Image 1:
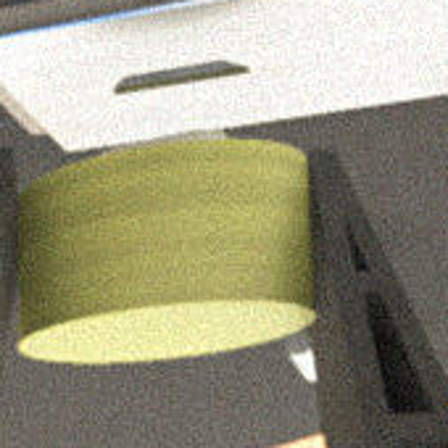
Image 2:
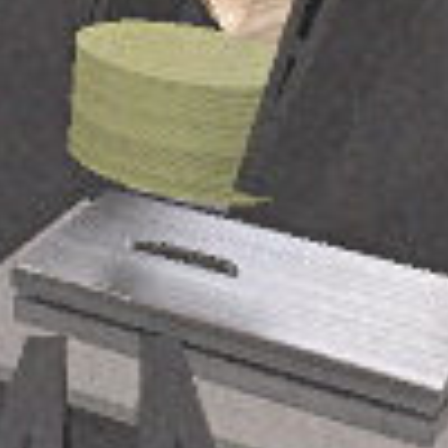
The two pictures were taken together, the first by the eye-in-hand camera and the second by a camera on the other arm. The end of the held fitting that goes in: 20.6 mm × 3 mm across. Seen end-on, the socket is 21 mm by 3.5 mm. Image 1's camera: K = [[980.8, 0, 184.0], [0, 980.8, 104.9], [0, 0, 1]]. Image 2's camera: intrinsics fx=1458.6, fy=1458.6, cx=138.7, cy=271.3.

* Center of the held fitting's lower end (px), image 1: (156, 141)
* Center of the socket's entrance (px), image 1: (177, 76)
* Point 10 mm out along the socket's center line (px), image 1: (177, 135)
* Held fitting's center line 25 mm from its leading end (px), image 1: (162, 309)
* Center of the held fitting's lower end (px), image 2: (178, 196)
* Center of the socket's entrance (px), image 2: (186, 256)
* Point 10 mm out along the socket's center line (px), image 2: (189, 208)
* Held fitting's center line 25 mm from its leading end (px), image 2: (186, 70)
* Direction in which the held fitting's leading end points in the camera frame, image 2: [-0.04, 0.85, 0.52]
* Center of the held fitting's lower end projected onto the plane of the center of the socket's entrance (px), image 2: (176, 250)
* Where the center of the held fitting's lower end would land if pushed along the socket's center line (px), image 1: (157, 75)

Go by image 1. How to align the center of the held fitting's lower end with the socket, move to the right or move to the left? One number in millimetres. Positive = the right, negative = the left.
3.0

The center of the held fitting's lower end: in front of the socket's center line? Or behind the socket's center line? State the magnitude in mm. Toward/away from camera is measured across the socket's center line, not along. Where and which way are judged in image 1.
In front, 0.3 mm

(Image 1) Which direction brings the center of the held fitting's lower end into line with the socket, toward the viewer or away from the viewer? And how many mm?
Away, 0.3 mm

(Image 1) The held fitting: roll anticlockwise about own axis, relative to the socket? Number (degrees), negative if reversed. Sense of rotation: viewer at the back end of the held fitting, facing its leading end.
4

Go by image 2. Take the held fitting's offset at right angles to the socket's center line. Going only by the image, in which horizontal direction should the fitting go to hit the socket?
Rightward

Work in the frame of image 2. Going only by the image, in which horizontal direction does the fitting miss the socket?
Leftward
